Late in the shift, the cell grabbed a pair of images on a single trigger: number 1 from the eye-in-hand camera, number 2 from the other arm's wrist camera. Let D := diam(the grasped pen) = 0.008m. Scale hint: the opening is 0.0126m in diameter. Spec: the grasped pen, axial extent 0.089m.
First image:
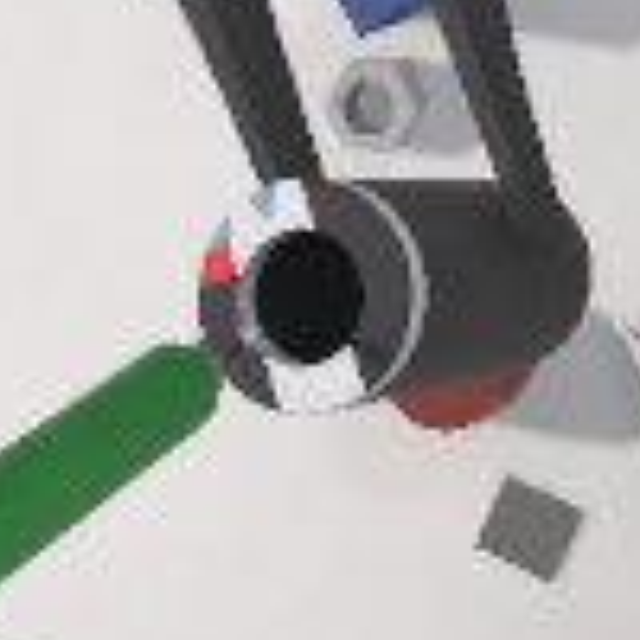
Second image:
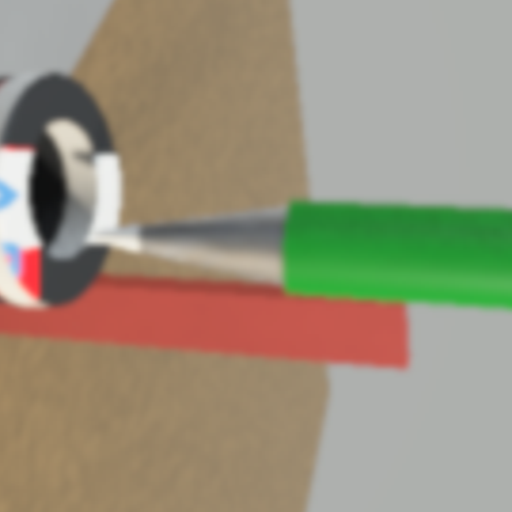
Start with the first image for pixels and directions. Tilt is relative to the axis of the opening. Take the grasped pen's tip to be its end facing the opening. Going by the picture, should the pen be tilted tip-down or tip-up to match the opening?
tip-down
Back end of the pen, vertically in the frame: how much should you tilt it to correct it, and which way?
13°, up
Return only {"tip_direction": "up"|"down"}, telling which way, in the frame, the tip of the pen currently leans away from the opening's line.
{"tip_direction": "up"}
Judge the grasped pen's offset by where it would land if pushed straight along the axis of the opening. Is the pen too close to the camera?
No.
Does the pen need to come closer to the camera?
Yes.
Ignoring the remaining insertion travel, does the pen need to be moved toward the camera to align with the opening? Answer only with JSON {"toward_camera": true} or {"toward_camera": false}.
{"toward_camera": true}
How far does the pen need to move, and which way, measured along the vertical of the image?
2.5 mm toward the top
